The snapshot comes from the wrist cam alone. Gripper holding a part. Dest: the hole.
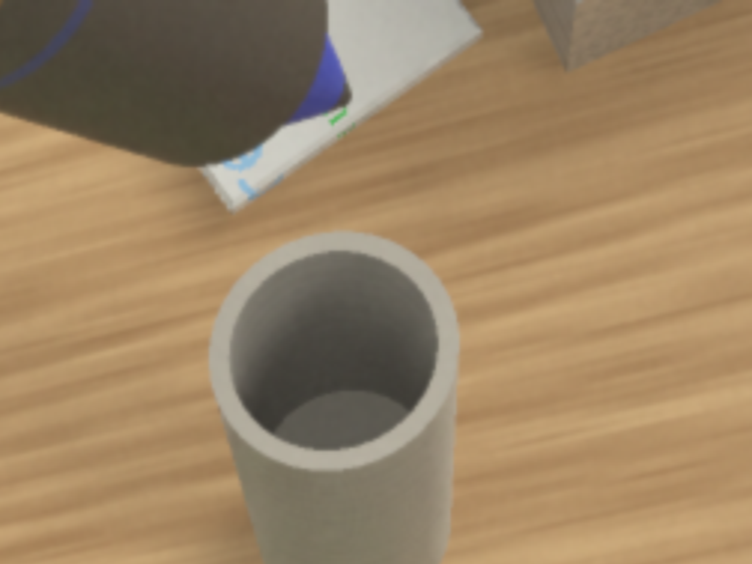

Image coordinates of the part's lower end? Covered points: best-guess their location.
(341, 96)

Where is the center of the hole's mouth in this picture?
(332, 350)

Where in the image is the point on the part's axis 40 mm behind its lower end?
(148, 9)

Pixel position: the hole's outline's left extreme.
(229, 365)

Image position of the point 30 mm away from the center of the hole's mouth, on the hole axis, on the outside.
(316, 213)

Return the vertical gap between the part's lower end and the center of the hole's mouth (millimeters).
17 mm

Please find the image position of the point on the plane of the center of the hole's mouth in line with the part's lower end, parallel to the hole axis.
(348, 184)

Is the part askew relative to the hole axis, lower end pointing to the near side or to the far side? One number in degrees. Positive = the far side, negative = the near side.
14

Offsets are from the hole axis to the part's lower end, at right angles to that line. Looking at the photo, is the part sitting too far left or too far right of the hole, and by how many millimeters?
Too far right, 3 mm

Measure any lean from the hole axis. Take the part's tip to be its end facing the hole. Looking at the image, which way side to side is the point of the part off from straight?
Right

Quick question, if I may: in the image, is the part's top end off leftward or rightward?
It is off 17° leftward.

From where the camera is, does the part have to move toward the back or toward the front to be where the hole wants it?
front
